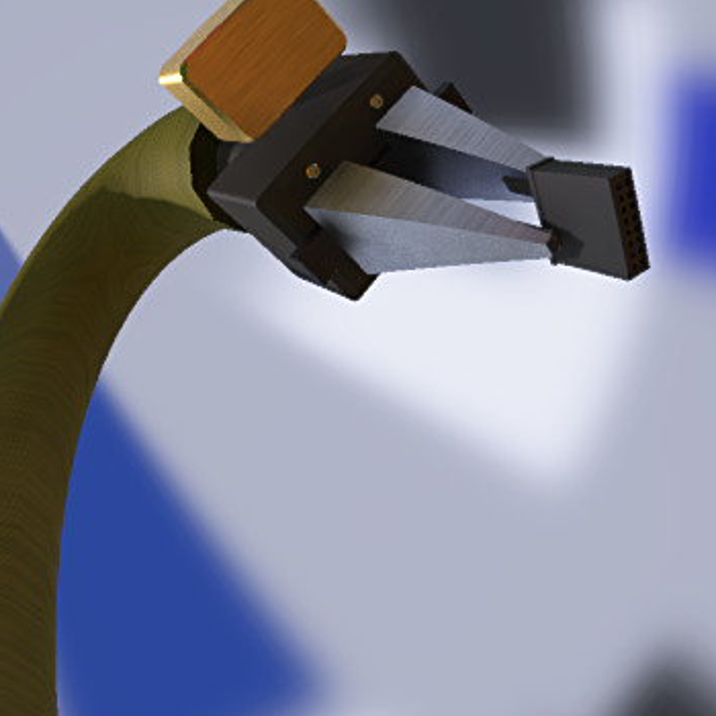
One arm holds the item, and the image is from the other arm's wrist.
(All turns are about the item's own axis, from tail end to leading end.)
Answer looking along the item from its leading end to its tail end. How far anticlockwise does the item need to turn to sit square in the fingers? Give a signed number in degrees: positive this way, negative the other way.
+23
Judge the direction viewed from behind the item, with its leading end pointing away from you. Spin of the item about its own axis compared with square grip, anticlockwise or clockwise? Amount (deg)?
anticlockwise, 23°
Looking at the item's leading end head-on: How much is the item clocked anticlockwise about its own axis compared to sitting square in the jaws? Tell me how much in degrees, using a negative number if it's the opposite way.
-23
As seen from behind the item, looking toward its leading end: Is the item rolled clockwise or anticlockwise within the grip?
anticlockwise
